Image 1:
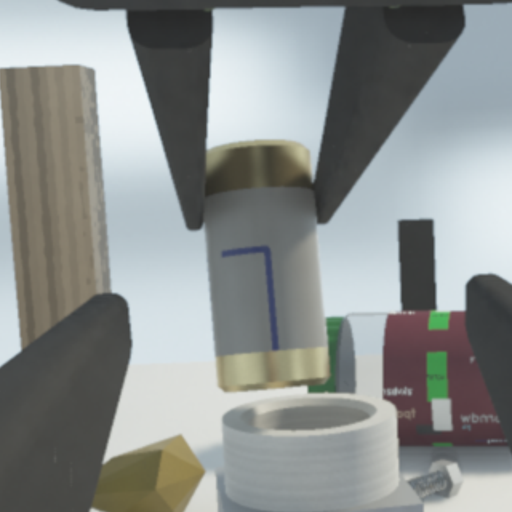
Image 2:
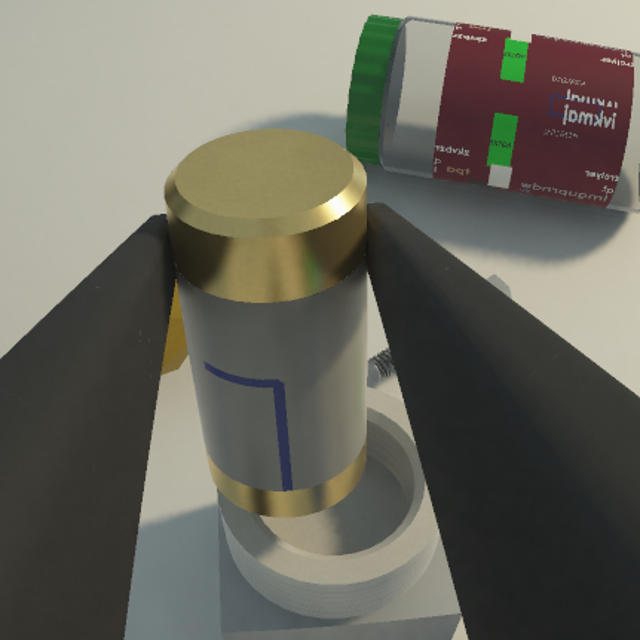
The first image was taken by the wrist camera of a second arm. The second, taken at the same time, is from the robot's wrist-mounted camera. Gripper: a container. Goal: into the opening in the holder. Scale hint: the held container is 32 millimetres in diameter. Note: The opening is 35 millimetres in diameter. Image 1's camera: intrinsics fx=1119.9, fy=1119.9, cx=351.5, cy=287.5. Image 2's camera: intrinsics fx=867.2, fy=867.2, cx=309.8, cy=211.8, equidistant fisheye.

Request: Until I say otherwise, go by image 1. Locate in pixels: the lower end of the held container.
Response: [274, 388]
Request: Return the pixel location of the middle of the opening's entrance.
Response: [308, 413]
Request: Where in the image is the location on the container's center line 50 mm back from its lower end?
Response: [259, 212]
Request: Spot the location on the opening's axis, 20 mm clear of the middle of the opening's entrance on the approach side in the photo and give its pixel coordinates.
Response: [305, 343]
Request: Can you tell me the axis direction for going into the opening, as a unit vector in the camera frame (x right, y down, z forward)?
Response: [0.04, 0.99, 0.13]
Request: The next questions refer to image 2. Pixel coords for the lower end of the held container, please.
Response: [287, 462]
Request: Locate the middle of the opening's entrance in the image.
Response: [333, 477]
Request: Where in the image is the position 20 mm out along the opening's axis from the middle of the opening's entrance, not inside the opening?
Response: [334, 427]
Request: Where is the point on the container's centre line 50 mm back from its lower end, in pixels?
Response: [271, 265]
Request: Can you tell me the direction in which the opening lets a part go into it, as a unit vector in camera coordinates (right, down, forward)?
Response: [0.01, 0.72, 0.69]
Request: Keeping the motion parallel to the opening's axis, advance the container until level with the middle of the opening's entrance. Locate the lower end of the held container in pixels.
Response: [289, 480]
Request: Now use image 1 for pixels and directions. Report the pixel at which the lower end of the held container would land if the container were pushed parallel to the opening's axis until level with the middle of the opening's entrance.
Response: [275, 415]
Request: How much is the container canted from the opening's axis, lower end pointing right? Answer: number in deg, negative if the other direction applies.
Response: 1.9
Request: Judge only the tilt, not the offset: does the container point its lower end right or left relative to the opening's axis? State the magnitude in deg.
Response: Right, 1.9°
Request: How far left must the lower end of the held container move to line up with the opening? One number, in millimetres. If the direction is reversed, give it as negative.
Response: -9.4
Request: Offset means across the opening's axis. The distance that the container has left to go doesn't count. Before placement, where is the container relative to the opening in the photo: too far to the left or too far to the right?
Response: It's too far to the left.
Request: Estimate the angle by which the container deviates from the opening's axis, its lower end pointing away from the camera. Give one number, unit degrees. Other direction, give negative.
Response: -11.1
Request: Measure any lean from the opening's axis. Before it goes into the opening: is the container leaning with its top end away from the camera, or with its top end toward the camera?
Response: away
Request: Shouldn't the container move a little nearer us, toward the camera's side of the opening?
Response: No
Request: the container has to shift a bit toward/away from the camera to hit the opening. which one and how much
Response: away, 1.1 mm
